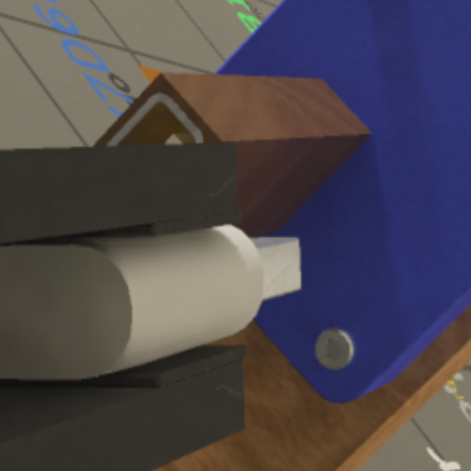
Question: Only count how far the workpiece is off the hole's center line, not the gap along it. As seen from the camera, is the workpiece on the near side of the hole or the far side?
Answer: near
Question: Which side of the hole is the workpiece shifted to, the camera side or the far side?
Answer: The camera side, 9.9 mm.
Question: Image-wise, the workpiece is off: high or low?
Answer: Low
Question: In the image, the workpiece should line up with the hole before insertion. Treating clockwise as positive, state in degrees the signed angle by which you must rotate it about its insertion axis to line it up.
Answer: -42°
